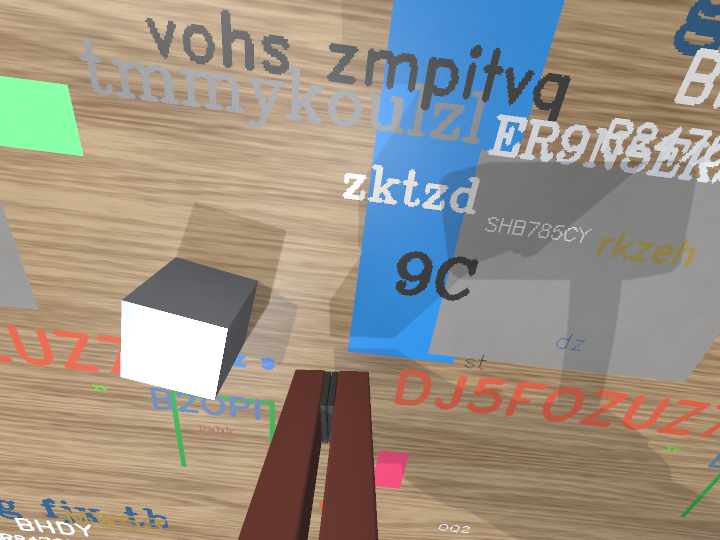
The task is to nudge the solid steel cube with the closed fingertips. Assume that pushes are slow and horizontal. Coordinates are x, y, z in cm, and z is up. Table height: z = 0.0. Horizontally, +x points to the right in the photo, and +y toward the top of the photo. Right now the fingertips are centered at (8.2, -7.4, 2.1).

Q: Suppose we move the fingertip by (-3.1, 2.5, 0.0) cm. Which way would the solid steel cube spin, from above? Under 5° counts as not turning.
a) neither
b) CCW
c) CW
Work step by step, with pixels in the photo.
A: The push goes from (332, 388) to (223, 322).
In the photo, it goes mostly left.
The center of mass is at (194, 325). Projected to the push's height, it's at (183, 338).
The push's line passes above the center of mass.
Pushing left, above the center of mass, turns it counterclockwise.
Answer: b

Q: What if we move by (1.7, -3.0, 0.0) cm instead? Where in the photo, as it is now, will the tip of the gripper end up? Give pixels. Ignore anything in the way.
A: (383, 452)

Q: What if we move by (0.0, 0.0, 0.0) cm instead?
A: (333, 389)
